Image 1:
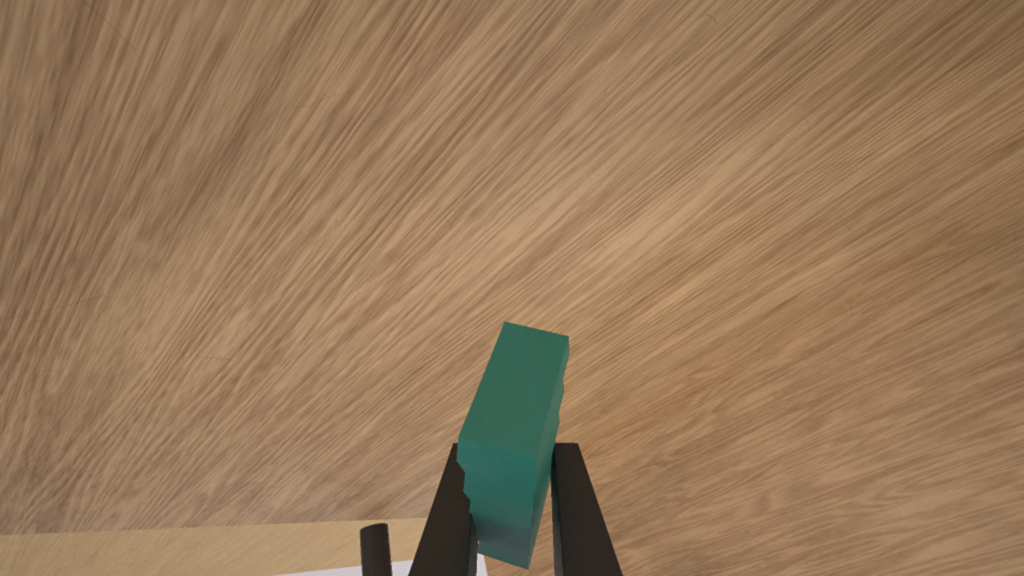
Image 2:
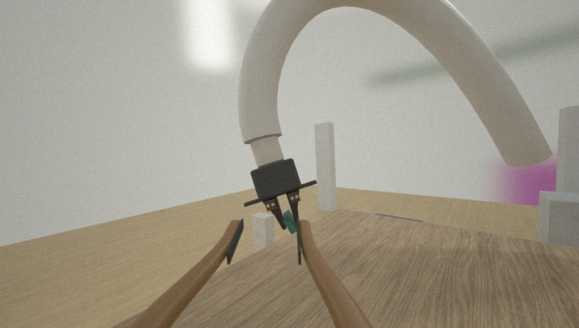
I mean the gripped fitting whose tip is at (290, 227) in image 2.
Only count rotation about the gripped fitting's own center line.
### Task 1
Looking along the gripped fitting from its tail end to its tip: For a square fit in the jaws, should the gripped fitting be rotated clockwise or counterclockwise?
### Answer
counterclockwise
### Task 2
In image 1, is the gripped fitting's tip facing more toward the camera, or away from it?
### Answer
away
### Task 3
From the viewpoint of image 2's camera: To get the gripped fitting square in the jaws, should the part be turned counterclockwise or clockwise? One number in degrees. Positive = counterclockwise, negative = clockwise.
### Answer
-16.4
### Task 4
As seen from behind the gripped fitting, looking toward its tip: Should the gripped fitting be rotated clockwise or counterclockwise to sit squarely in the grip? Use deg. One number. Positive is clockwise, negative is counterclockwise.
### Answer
-16.4
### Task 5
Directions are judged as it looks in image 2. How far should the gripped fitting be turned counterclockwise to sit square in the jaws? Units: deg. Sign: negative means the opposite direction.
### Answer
-16.4
